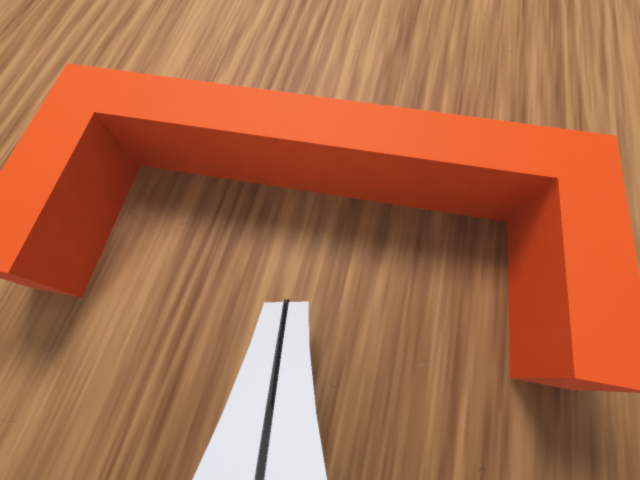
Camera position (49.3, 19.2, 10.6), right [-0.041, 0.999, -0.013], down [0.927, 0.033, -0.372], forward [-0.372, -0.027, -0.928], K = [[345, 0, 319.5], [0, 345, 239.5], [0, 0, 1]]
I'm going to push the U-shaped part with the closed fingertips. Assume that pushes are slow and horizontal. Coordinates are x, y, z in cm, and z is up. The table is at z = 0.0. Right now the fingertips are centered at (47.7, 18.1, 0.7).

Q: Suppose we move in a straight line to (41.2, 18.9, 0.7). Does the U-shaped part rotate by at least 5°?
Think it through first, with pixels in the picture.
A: The push goes from (288, 314) to (324, 130).
In the picture, it goes mostly up.
The center of mass is at (312, 181). Projected to the push's height, it's at (313, 192).
The push's line passes through the center of mass.
Pushing up, through the center of mass, slides it with almost no turn.
Answer: No.

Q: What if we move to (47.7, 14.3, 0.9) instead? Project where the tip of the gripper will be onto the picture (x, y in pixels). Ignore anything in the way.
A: (155, 308)
